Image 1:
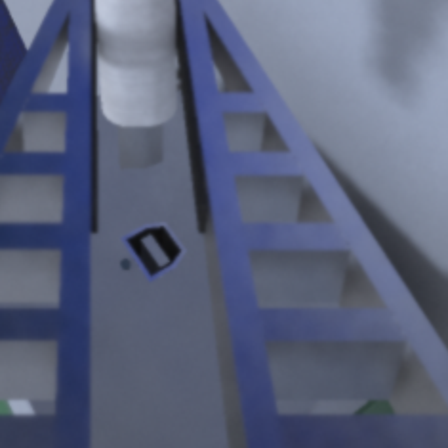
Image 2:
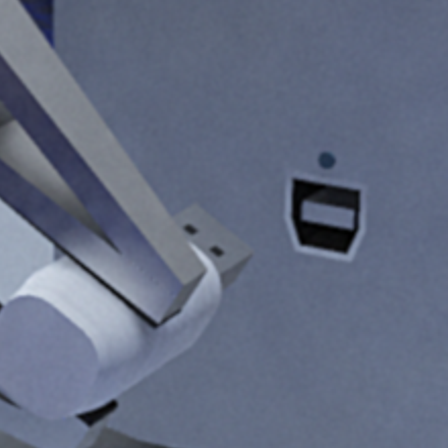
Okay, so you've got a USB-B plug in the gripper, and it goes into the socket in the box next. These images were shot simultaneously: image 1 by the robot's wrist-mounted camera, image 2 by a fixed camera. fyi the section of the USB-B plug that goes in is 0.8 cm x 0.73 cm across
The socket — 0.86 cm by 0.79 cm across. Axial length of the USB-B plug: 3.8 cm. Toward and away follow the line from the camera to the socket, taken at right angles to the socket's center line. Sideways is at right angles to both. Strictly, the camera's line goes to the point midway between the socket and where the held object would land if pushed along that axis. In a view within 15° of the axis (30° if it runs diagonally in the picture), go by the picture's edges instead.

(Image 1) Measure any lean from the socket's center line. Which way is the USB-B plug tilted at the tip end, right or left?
Right
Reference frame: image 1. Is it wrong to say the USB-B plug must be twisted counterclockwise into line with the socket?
No
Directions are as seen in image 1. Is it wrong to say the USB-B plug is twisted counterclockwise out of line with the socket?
Yes
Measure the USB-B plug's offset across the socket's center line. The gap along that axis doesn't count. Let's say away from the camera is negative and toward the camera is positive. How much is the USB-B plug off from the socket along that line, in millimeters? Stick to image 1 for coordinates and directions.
+2.4 mm
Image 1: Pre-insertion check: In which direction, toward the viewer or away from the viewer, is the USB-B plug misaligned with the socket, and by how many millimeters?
Toward the viewer, 2.4 mm
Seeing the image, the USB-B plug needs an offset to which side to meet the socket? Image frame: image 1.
The right
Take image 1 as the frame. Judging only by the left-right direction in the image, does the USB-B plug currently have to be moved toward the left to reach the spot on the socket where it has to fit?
No
